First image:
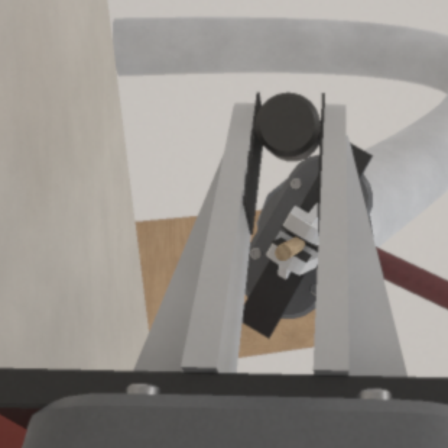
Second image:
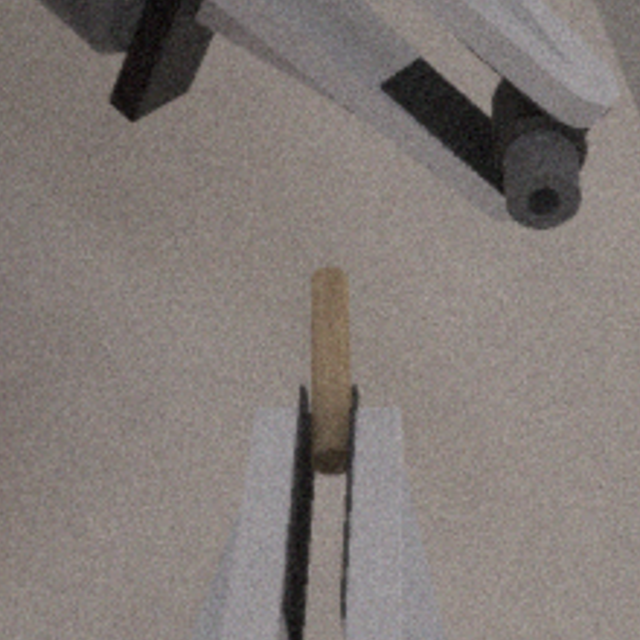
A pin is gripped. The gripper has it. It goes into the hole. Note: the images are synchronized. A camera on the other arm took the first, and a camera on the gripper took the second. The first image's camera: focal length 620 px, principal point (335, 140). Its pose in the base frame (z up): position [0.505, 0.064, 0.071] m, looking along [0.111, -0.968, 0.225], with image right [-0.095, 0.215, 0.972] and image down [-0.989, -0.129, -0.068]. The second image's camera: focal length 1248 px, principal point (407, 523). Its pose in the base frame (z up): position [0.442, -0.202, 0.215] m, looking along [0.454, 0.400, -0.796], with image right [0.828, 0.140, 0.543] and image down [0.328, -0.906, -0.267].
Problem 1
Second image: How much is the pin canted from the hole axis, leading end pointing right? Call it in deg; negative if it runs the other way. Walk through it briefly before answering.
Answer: Leading end at (329, 281)
20 mm back along its center line: (331, 398)
If it were straight, that would be at (321, 404)
The difference has a component of 10.4 px right
At about 8.66 px/mm, that's 10.4 / 8.66 = 1.2 mm
Its back end leans asin(1.2 / 20) = 3° that way, so its leading end points left
So: -3
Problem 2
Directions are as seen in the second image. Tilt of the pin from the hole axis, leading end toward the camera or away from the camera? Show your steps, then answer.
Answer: Leading end at (329, 281)
20 mm back along its center line: (331, 398)
If it were straight, that would be at (321, 404)
The difference has a component of 5.2 px toward the camera
At about 5.69 px/mm, that's 5.2 / 5.69 = 0.9 mm
Its back end leans asin(0.9 / 20) = 3° that way, so its leading end points away from the camera
So: Away
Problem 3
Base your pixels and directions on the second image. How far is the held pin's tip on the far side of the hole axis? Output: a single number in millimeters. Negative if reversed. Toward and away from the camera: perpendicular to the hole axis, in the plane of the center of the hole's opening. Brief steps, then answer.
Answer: Leading end at (329, 281), hole at (543, 202)
Gap along the axis ≈ 26.0 mm
Pushed straight in, it lands at (338, 146)
Its miss has a component of 59.6 px toward the camera
Scale that way ≈ 5.73 px/mm
Offset = 59.6 / 5.73 = 10.4 mm
So: -10.4
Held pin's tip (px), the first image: (282, 252)
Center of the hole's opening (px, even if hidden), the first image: (295, 137)
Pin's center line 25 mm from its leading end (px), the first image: (295, 245)
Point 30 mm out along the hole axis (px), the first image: (303, 149)
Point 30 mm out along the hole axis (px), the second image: (555, 359)
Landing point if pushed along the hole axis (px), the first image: (272, 260)
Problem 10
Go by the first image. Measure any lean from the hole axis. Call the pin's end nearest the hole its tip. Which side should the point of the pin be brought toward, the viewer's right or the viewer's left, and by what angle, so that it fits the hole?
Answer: The viewer's right, 4°
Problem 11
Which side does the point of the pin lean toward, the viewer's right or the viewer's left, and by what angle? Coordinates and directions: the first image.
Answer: The viewer's left, 4°
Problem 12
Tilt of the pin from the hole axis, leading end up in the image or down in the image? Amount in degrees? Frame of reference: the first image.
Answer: Down, 2°
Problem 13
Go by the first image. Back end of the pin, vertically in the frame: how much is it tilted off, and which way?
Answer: 2°, up
